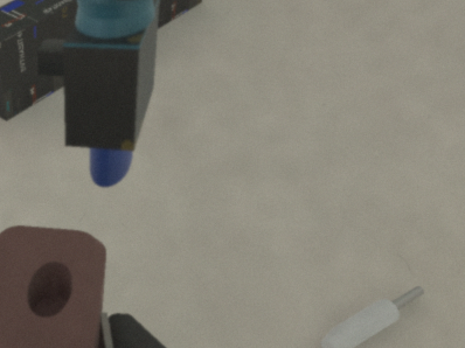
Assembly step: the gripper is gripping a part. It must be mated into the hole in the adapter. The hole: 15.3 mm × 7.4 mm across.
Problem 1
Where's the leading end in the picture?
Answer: (111, 165)
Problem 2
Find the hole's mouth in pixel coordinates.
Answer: (50, 288)
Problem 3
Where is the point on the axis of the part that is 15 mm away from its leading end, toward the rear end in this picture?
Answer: (114, 62)
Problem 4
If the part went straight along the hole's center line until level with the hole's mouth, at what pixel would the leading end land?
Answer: (102, 292)
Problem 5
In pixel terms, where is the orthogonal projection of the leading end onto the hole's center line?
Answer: (51, 161)
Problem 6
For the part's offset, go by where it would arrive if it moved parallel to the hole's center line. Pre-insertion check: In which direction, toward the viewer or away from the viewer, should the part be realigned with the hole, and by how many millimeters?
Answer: Away from the viewer, 0.6 mm
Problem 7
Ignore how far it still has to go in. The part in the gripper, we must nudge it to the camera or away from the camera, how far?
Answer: Away from the camera, 0.6 mm.
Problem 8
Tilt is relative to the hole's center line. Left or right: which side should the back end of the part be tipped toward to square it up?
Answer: Right
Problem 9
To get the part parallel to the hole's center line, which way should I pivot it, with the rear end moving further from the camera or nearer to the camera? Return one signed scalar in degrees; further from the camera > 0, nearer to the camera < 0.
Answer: 0.4
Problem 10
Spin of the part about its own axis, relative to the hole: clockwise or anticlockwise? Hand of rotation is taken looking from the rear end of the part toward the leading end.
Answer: Clockwise
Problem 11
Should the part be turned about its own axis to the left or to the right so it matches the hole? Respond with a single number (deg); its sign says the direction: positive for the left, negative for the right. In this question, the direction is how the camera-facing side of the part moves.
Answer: -5.4
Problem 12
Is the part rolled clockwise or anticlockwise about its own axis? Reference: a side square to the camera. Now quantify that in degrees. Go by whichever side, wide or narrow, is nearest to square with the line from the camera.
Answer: Clockwise, 8.8 degrees
